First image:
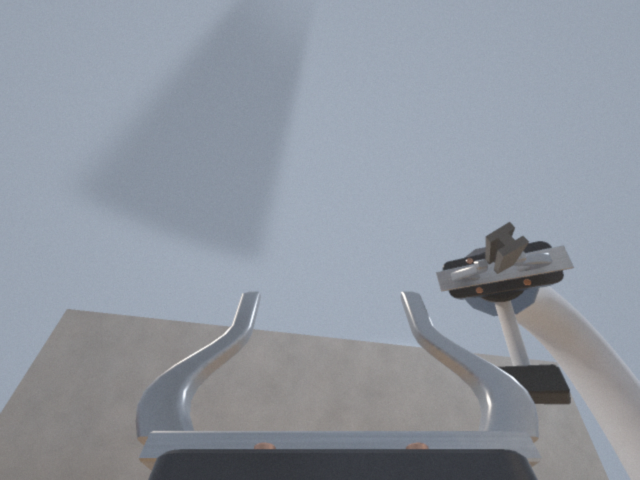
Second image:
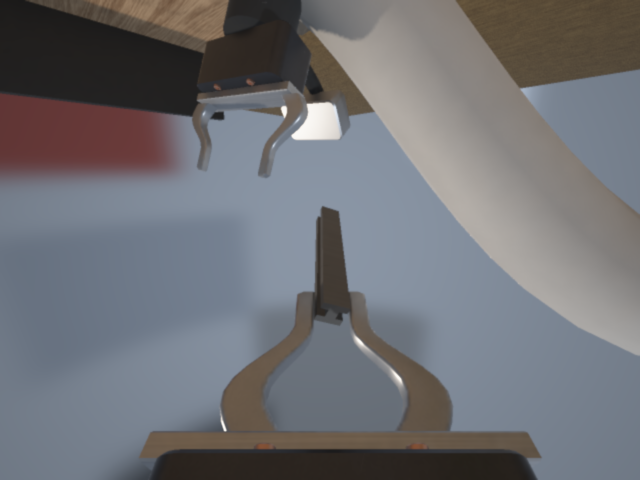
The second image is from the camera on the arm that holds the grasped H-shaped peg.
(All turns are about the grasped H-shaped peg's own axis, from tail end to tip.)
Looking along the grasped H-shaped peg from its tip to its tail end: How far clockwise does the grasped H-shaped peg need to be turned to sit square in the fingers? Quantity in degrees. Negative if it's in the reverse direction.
20

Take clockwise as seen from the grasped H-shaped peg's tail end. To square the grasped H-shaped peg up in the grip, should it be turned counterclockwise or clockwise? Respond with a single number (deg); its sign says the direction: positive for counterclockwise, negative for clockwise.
20

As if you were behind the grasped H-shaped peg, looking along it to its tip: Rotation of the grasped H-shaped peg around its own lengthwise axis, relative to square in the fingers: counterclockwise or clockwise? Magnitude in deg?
Clockwise, 20 deg
